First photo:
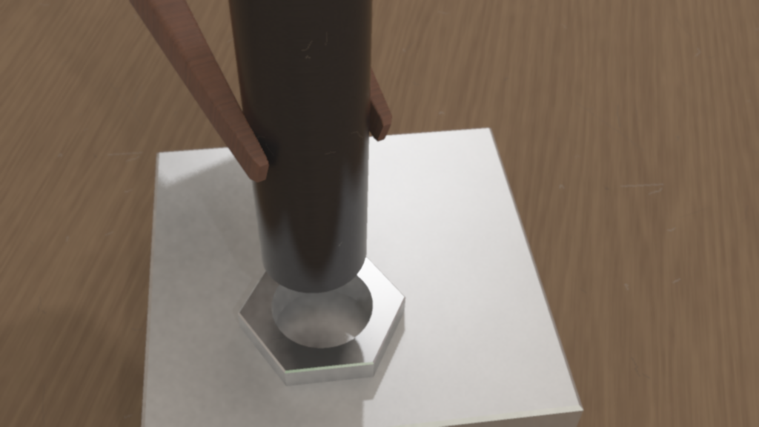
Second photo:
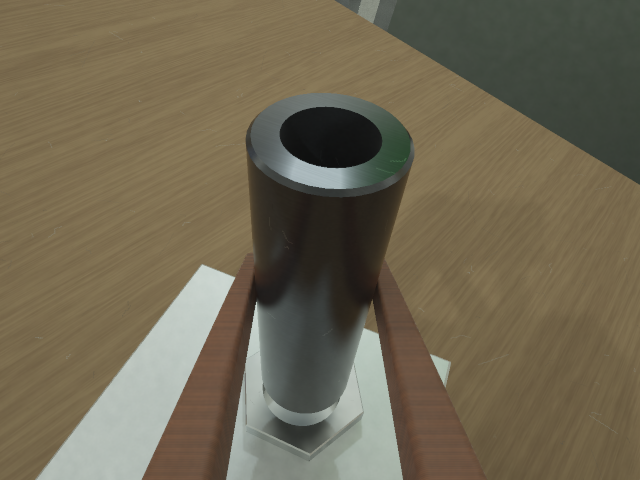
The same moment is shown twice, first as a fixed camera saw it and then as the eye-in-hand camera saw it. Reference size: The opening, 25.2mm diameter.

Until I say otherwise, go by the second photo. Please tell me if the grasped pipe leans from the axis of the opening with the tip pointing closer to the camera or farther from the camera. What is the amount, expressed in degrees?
0°

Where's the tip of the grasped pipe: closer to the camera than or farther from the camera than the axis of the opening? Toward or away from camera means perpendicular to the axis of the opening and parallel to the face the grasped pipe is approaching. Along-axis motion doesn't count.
Closer

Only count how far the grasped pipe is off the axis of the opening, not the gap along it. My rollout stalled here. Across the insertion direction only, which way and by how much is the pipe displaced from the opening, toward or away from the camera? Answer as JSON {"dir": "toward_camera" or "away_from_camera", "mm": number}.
{"dir": "toward_camera", "mm": 3}

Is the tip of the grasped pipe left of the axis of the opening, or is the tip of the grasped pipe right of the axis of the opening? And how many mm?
0 mm
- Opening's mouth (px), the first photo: (322, 304)
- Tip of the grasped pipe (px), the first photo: (314, 250)
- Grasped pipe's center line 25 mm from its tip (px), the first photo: (310, 175)
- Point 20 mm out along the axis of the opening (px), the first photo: (320, 254)
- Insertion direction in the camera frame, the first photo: [-0.03, 0.66, 0.75]
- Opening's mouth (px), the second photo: (302, 385)
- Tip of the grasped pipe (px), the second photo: (305, 369)
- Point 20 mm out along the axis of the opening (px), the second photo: (305, 356)
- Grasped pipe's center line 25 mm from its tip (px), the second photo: (310, 324)
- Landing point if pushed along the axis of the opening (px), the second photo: (302, 394)
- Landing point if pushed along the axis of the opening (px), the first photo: (316, 296)
